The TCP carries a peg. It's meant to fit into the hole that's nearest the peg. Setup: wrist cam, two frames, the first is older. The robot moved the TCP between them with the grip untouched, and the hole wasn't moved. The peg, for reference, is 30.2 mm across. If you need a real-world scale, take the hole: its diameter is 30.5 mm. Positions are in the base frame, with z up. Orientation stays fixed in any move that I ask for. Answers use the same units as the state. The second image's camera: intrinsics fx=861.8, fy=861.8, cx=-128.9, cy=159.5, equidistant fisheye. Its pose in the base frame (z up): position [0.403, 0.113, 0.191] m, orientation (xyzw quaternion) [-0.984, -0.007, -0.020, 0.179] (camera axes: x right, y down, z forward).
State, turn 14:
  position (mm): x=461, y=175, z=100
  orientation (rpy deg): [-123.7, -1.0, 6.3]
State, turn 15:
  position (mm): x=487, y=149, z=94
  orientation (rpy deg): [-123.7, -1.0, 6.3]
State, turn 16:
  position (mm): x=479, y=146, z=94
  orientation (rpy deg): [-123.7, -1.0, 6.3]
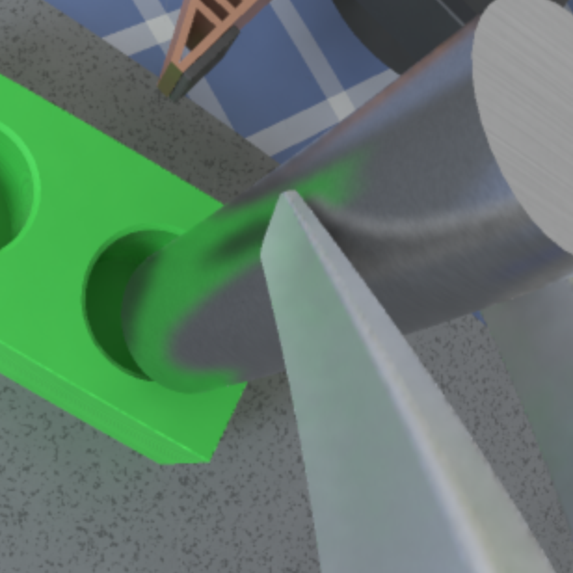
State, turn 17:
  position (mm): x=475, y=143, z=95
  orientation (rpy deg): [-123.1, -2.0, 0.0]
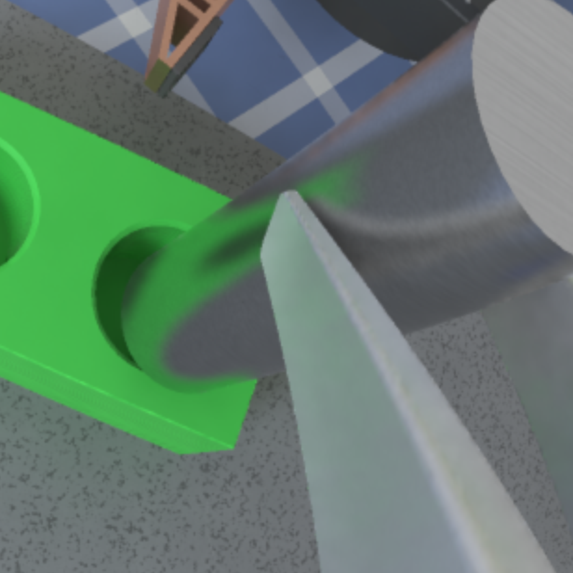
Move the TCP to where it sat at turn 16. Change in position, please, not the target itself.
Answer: x=4, y=3, z=-1
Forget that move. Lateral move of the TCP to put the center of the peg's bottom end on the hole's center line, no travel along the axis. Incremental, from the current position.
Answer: x=-3, y=5, z=0
